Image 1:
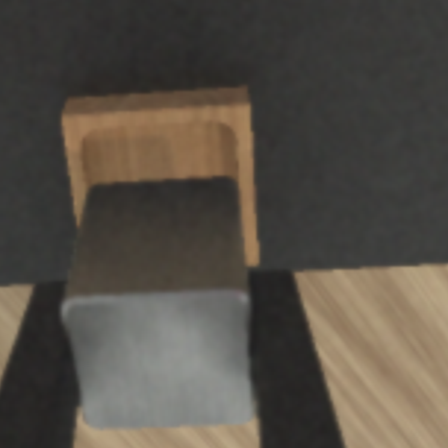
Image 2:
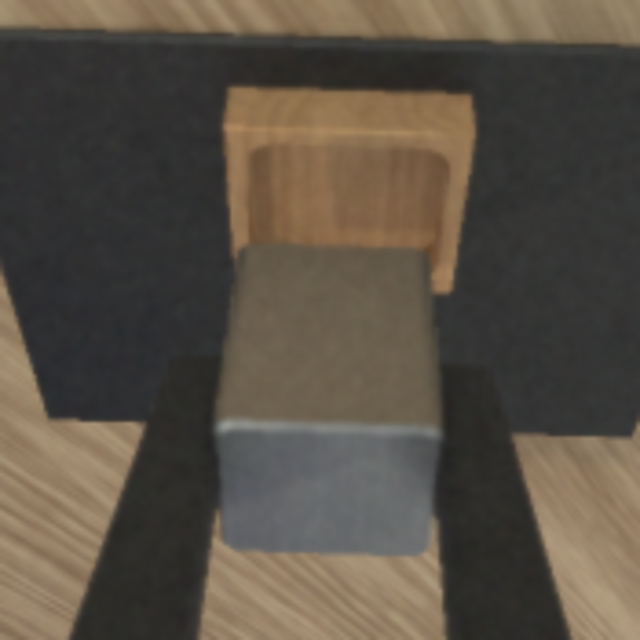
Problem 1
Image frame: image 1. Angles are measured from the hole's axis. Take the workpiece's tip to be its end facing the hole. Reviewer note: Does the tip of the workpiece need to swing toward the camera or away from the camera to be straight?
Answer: The tip needs to swing 5° away from the camera.

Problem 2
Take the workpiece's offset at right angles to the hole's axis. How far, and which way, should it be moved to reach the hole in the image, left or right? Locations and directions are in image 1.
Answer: 1 mm left
